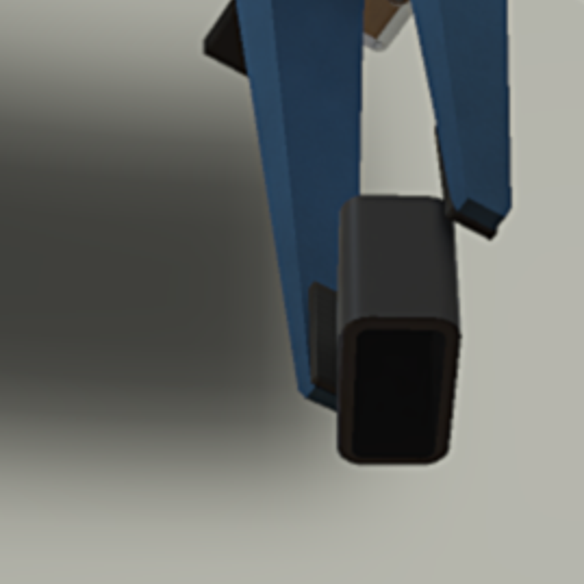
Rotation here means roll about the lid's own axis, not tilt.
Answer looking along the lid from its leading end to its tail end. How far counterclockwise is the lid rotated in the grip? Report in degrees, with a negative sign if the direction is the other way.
31.5
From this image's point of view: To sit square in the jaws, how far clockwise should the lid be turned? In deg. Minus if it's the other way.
31.5
